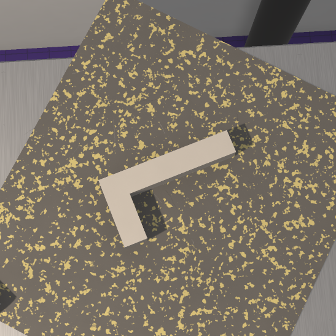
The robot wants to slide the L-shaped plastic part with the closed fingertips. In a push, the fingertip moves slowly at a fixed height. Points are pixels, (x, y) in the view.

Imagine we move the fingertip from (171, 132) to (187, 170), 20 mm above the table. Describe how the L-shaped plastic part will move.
It slides, and turns clockwise by about 20° (seen from above).
